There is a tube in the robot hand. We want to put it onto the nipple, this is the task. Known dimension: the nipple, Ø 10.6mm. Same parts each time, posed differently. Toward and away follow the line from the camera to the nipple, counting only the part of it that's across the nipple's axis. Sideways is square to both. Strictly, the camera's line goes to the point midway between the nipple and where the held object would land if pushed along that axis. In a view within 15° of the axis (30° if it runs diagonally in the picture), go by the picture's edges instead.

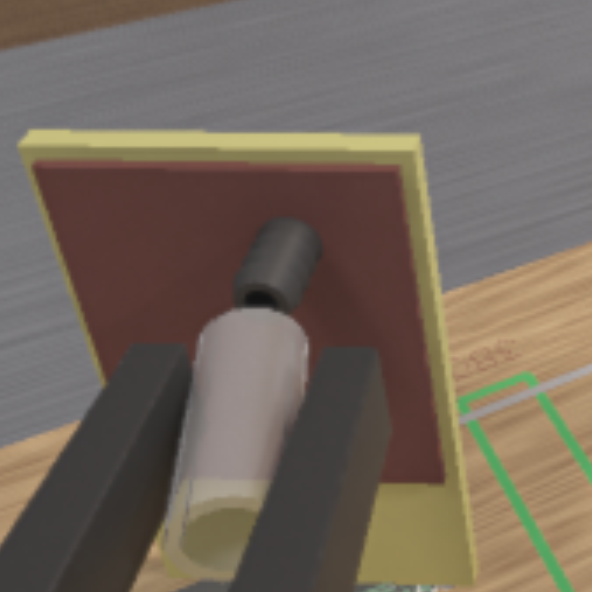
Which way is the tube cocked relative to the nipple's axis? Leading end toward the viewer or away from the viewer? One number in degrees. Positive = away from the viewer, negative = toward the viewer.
7

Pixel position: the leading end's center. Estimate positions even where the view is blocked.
(253, 346)

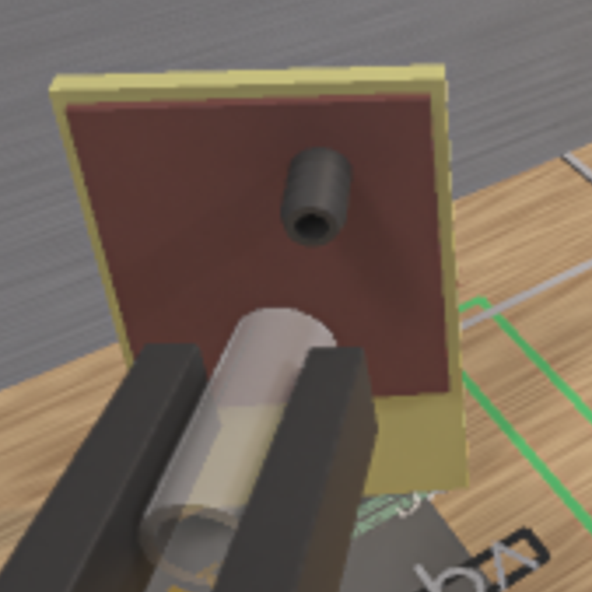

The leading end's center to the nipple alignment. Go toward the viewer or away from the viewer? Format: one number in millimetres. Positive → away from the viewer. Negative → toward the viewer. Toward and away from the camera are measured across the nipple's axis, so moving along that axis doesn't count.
-1.3

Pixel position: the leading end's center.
(286, 345)

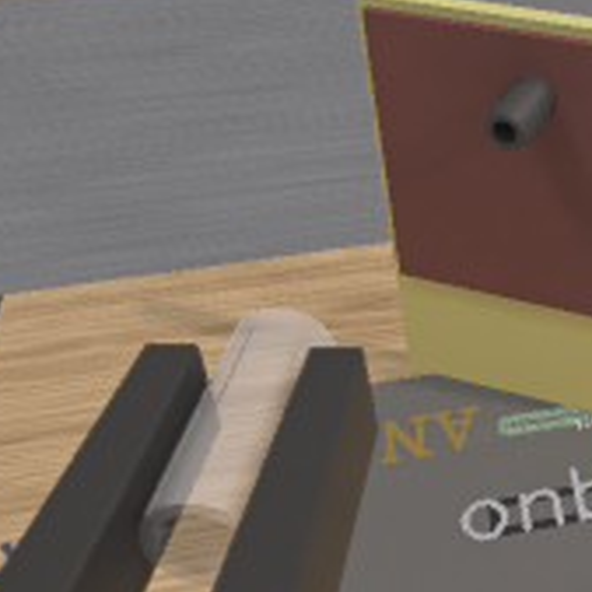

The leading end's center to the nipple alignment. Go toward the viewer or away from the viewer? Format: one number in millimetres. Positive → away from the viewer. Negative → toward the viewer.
5.5

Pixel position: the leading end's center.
(286, 345)

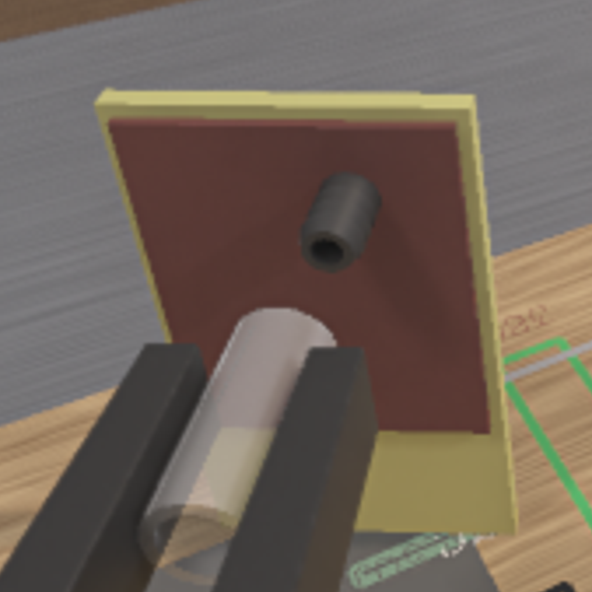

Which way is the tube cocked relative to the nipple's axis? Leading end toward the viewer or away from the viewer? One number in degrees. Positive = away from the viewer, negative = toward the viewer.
0

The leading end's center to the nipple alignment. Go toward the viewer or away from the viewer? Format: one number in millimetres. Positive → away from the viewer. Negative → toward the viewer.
0.0

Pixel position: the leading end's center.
(286, 345)

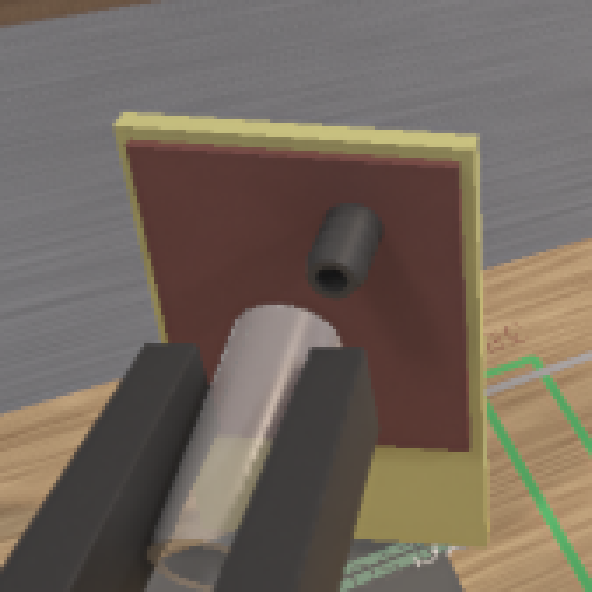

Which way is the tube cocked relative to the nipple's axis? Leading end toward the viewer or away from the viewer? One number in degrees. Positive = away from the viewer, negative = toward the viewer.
-12

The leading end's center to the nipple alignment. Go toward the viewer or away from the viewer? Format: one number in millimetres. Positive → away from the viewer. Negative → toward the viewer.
12.3

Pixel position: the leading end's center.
(288, 335)
